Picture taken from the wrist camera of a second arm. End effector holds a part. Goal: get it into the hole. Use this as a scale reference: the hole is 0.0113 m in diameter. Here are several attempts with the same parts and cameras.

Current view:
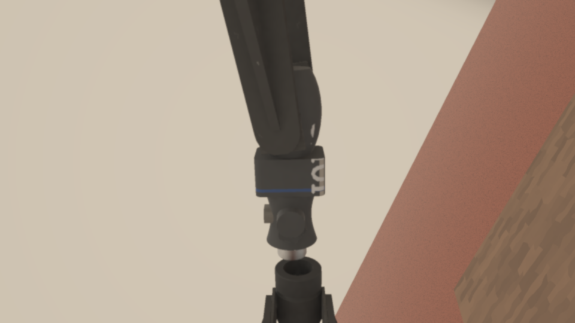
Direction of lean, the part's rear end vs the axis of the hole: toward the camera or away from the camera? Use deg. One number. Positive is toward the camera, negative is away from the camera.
-1
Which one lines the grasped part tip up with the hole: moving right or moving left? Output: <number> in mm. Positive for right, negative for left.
2.1
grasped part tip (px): [292, 253]
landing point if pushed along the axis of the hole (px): [292, 266]
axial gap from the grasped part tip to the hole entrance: 5.7 mm

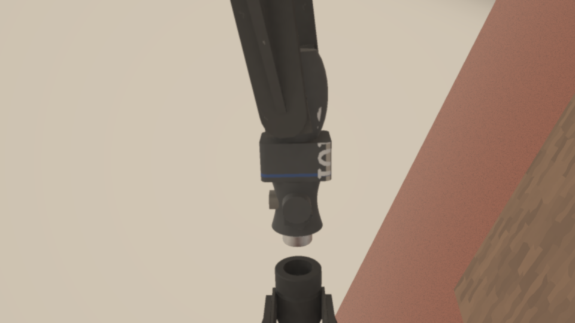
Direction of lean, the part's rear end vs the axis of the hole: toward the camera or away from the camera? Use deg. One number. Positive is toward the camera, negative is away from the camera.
0
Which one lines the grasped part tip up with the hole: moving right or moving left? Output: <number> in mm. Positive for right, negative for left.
0.0
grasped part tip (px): [297, 240]
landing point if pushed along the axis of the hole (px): [298, 267]
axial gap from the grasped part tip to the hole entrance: 11.6 mm

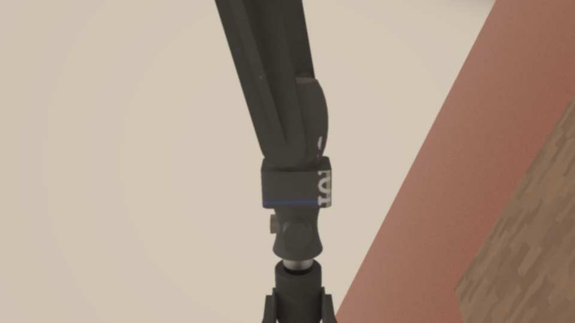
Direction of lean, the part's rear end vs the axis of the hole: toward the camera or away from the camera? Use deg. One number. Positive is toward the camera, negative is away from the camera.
0
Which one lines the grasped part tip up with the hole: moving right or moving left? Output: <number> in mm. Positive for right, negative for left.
0.0
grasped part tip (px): [298, 262]
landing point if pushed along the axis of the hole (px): [298, 267]
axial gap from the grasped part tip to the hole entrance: 1.9 mm

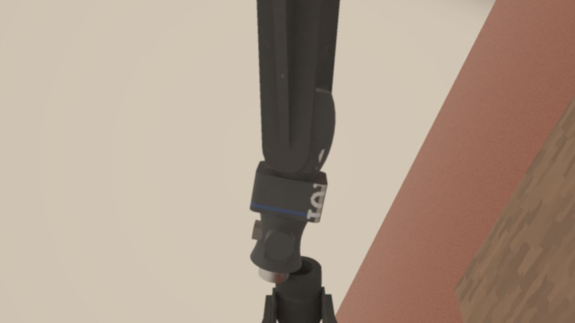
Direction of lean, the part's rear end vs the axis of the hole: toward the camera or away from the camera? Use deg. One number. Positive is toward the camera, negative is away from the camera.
-3
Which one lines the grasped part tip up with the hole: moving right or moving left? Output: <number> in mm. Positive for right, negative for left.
9.4
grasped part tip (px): [272, 275]
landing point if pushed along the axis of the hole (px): [273, 278]
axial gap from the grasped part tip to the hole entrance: 1.2 mm

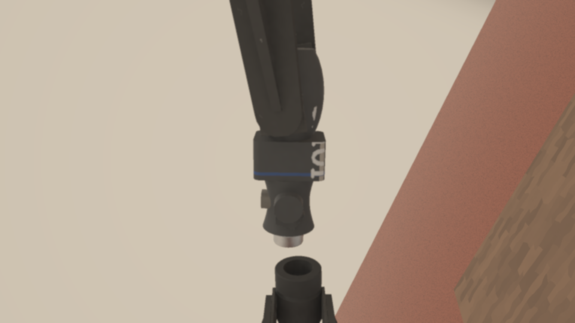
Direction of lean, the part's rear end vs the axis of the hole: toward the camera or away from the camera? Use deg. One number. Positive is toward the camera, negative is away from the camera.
-1
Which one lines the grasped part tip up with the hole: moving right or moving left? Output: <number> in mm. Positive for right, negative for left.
3.4
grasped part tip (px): [288, 240]
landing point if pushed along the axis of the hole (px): [289, 269]
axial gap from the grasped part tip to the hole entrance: 12.2 mm

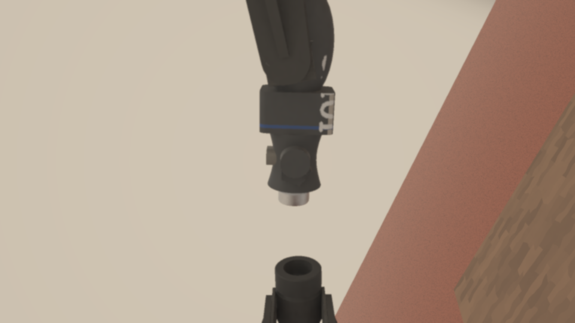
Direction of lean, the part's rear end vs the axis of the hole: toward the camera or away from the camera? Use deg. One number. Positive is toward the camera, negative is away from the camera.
-1
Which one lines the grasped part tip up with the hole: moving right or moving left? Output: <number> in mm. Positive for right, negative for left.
1.1
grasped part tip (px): [293, 200]
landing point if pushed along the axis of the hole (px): [295, 269]
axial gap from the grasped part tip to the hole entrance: 28.3 mm

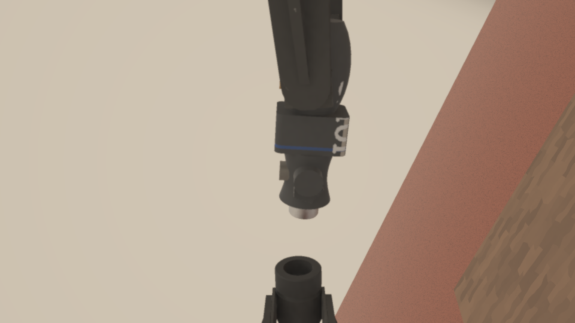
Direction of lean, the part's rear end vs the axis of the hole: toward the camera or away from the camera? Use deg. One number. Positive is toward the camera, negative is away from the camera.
5
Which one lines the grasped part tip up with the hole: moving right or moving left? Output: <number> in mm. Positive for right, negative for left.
-2.4
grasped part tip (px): [303, 212]
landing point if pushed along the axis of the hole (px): [304, 262]
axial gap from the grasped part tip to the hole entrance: 21.3 mm

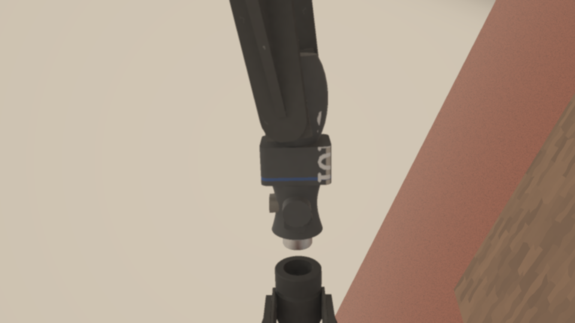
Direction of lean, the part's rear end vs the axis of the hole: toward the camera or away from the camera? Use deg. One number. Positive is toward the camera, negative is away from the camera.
0
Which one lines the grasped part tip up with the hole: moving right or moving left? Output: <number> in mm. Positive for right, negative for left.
0.0
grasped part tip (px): [297, 243]
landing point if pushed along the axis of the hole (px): [298, 267]
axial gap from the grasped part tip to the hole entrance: 10.2 mm
